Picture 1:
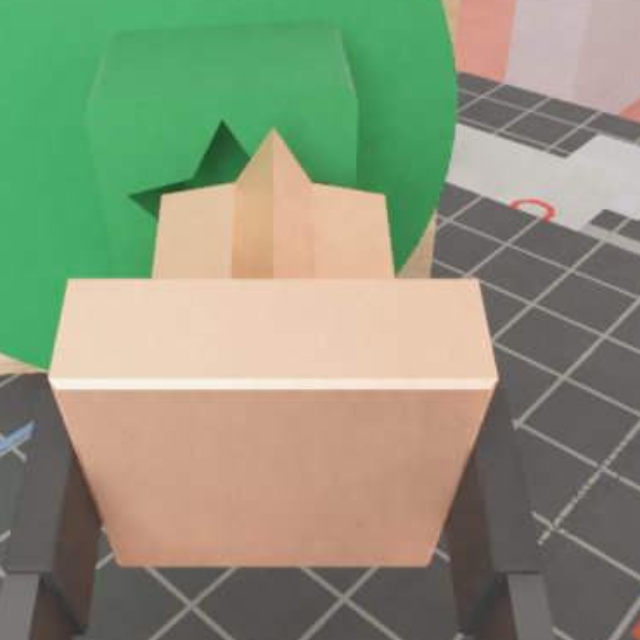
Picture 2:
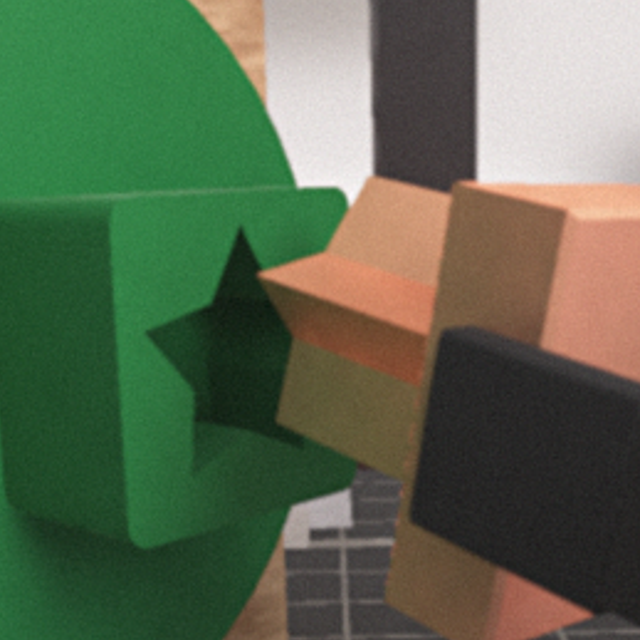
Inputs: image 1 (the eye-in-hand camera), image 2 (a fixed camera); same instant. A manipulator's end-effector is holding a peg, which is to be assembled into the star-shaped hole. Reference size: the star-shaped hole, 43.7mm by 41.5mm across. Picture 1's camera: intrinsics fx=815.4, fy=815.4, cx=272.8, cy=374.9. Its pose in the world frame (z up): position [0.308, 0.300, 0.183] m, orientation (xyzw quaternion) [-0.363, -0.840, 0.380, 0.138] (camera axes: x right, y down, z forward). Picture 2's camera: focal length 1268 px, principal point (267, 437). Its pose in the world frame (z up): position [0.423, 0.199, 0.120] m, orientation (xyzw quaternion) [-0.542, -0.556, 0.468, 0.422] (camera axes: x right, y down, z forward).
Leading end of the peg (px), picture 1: (273, 218)
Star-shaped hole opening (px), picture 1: (231, 218)
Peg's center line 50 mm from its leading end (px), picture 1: (273, 431)
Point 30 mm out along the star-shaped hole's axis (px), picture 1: (231, 301)
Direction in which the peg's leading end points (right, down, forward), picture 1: [0.00, -0.80, 0.60]
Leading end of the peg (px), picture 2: (344, 308)
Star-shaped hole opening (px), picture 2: (246, 358)
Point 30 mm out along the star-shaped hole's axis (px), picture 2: (376, 374)
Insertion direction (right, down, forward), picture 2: [-0.69, -0.12, 0.72]
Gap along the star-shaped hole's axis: 15 mm
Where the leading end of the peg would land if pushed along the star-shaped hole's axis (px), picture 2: (281, 304)
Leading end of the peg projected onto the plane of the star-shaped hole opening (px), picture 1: (270, 181)
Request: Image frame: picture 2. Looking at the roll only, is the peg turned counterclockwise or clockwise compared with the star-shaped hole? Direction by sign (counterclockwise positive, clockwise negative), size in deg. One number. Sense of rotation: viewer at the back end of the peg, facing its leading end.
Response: -2
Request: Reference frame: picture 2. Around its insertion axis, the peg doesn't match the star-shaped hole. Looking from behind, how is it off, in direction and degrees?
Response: Clockwise by 2°
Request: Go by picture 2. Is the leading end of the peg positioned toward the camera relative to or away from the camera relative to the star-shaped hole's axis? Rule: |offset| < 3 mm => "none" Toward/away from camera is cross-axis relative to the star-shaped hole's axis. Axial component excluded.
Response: Away
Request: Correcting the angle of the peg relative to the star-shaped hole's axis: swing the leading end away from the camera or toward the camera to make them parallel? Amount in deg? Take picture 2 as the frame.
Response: Toward, 1°
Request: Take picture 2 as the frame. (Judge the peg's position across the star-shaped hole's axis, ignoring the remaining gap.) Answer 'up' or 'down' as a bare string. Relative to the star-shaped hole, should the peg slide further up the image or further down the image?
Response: down
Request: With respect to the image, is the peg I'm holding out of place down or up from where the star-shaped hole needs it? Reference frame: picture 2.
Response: up
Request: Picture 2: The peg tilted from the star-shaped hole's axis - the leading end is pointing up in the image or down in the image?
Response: Up
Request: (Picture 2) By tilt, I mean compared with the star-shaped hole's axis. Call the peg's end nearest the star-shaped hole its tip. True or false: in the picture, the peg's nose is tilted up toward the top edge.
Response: True
